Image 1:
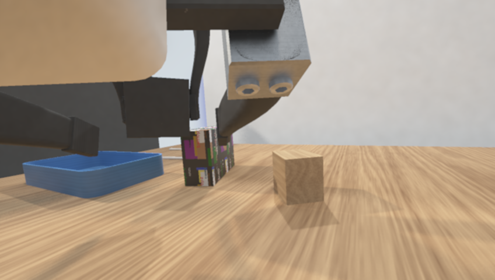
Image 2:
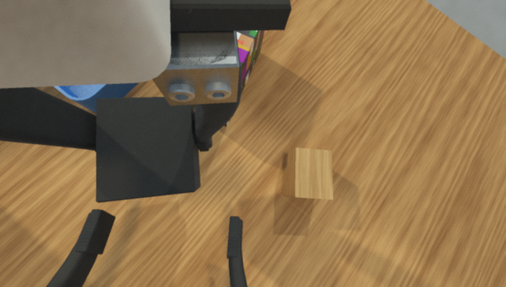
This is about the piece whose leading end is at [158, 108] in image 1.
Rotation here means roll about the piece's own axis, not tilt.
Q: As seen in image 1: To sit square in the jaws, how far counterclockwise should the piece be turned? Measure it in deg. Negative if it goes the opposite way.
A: 4
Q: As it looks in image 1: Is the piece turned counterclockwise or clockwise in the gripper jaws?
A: Clockwise
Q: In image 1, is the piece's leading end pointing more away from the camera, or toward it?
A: Toward
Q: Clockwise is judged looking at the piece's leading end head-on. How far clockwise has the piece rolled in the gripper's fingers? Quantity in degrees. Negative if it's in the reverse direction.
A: 4
